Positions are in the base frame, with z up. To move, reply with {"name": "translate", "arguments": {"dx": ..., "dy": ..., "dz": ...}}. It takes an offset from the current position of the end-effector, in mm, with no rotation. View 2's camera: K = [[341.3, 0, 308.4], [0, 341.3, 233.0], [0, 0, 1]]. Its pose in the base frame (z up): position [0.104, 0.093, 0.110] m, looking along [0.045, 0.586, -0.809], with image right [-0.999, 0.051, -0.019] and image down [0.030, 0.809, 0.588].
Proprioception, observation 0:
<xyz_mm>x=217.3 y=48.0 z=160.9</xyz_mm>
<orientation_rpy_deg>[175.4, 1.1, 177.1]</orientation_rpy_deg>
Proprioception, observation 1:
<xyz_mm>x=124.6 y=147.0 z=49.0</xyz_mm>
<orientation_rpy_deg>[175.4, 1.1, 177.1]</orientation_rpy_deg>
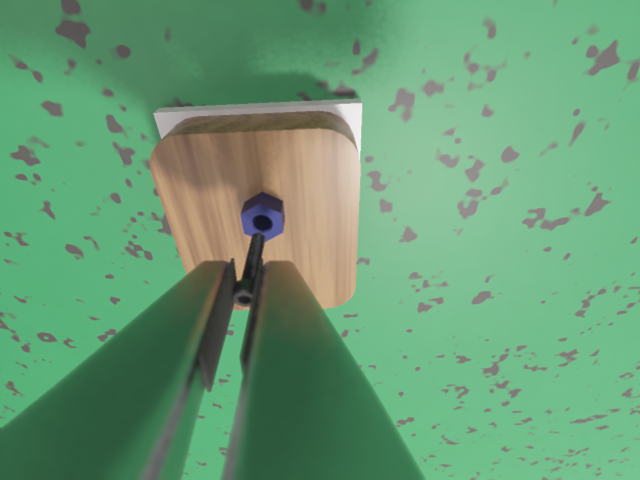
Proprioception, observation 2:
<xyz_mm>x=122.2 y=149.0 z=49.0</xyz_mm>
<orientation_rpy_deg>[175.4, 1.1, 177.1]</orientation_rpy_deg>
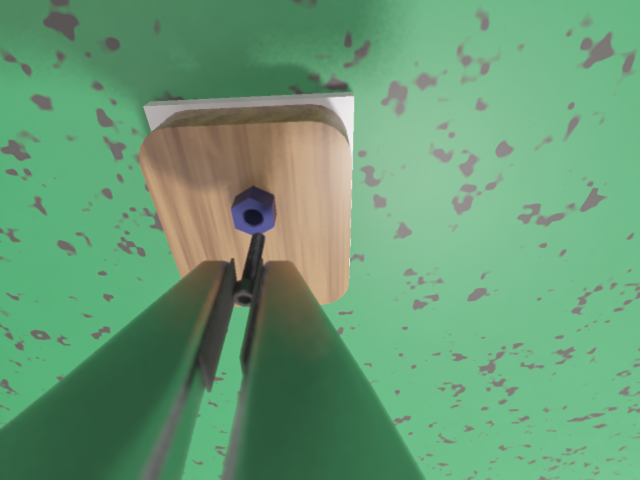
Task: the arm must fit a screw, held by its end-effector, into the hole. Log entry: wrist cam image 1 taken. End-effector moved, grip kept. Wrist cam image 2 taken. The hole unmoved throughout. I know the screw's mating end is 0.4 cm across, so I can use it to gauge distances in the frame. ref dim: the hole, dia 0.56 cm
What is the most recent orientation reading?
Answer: [175.4, 1.1, 177.1]
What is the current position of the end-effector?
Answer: x=122.2 y=149.0 z=49.0
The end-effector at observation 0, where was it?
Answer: x=217.3 y=48.0 z=160.9
